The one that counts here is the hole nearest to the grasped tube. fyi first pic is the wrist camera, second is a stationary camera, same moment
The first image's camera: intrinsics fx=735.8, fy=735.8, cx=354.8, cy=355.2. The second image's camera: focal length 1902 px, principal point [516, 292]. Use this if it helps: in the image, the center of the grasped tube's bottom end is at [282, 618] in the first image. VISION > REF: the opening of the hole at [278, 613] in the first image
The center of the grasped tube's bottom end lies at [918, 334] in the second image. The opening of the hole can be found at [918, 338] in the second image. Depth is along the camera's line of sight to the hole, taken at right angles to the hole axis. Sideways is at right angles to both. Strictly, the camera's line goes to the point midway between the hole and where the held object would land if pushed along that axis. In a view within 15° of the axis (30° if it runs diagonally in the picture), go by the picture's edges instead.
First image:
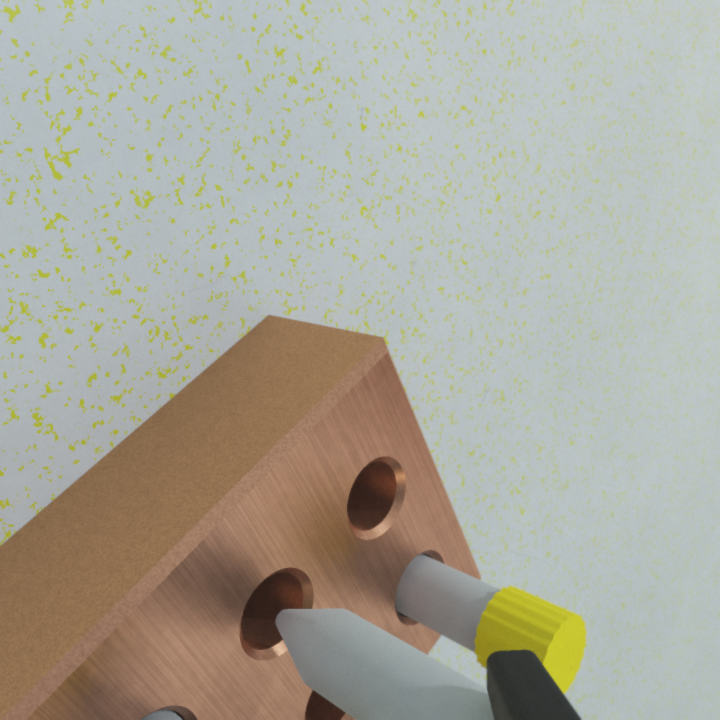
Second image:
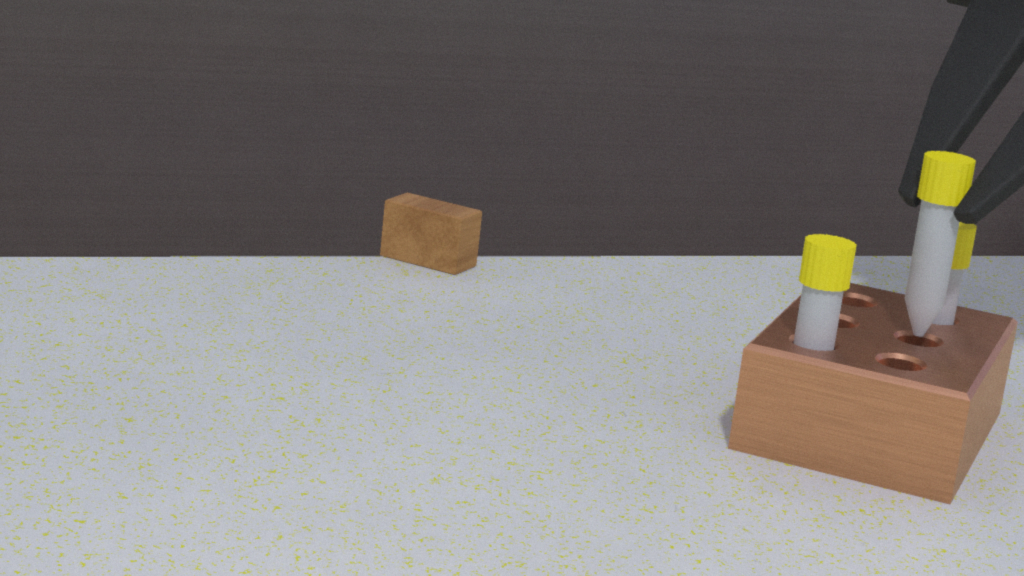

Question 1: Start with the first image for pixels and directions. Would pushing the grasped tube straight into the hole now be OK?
Yes. It's lined up and straight, so push it straight in.
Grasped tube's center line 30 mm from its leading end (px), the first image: [429, 711]
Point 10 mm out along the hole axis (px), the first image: [320, 640]
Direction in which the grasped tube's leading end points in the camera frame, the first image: [-0.71, -0.16, 0.69]
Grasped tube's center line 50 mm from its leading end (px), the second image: [946, 176]
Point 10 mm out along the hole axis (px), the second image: [924, 307]
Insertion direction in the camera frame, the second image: [-0.11, 0.95, 0.30]
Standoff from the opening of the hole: 1.1 mm
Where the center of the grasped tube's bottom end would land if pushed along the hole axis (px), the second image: [917, 338]
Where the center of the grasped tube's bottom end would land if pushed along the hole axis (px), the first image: [278, 615]
